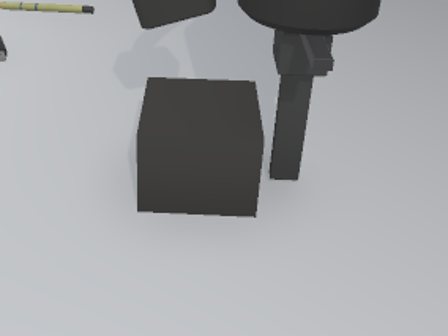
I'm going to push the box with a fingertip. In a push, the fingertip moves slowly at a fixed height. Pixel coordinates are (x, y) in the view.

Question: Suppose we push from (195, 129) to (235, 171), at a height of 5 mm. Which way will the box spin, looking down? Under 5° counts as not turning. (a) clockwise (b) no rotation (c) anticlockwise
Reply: a
